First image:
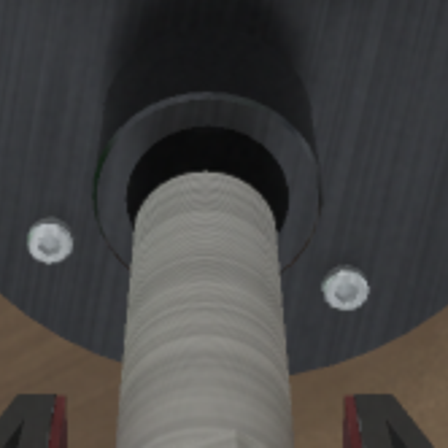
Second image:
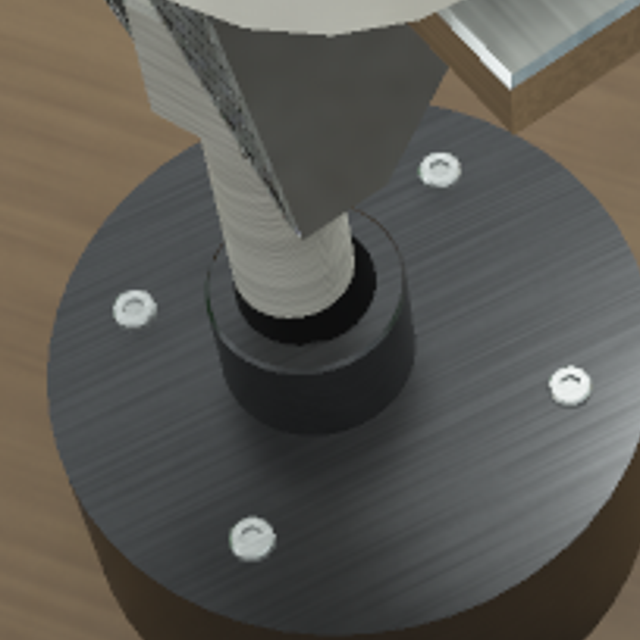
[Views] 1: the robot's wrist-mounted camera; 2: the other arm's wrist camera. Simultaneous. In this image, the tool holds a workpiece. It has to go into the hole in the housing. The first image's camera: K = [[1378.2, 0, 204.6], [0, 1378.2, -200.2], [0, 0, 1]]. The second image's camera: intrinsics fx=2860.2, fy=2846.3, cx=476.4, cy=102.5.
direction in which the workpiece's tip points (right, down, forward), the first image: [0.00, -0.26, 0.96]
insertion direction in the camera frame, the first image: [0.00, -0.26, 0.96]
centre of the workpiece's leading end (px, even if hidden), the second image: (294, 271)

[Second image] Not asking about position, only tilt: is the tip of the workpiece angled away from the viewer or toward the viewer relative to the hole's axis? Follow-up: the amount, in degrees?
0.0 degrees
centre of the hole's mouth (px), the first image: (207, 199)

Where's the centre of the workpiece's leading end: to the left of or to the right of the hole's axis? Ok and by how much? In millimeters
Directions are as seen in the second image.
0.8 mm left
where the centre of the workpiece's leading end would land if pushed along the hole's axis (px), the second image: (297, 286)
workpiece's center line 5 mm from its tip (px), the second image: (289, 244)
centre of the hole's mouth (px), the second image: (305, 283)

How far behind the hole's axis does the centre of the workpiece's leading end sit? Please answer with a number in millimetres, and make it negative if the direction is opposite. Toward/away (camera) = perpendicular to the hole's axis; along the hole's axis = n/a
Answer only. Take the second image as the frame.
-0.1
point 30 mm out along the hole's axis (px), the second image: (270, 107)
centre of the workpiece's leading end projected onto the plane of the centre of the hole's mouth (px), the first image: (205, 207)
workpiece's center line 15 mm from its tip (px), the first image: (205, 347)

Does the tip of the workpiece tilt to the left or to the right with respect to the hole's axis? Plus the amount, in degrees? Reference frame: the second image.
0.0 degrees
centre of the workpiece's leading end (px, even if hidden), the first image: (205, 226)
